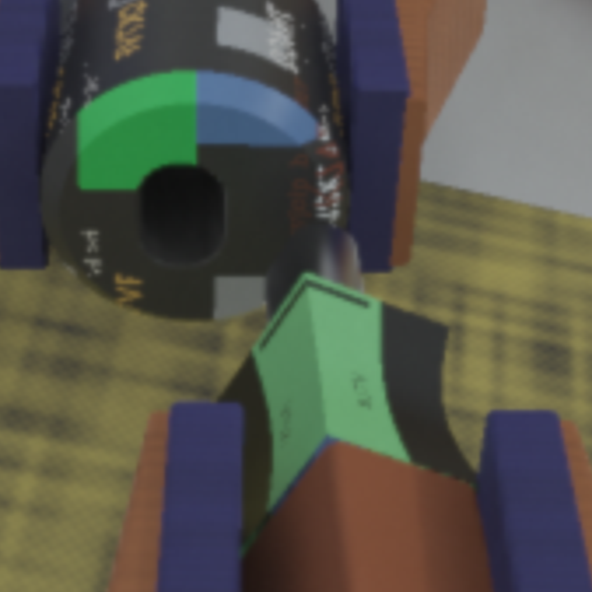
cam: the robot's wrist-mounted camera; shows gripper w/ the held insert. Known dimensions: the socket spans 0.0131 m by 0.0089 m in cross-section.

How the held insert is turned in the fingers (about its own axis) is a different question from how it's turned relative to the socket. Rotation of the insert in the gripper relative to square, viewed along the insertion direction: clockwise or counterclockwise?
Clockwise
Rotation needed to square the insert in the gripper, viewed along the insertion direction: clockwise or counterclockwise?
Counterclockwise
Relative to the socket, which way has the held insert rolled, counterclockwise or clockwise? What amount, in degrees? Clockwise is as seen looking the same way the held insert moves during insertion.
clockwise, 26°
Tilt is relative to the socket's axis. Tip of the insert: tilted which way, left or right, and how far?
3° to the left
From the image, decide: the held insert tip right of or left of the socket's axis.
right
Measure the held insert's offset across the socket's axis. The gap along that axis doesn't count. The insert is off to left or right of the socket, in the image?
Right
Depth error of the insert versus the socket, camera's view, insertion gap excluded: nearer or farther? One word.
farther
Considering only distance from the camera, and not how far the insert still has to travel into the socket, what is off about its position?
It is too far from the camera
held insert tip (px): (309, 263)
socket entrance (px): (181, 216)
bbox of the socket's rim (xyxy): [138, 165, 224, 266]
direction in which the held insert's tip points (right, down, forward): [-0.07, -0.62, 0.78]
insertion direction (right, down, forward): [-0.02, -0.61, 0.79]
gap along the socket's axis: 6.0 mm
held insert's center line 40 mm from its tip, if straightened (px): (329, 561)
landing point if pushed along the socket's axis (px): (306, 228)
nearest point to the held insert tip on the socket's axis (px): (180, 252)
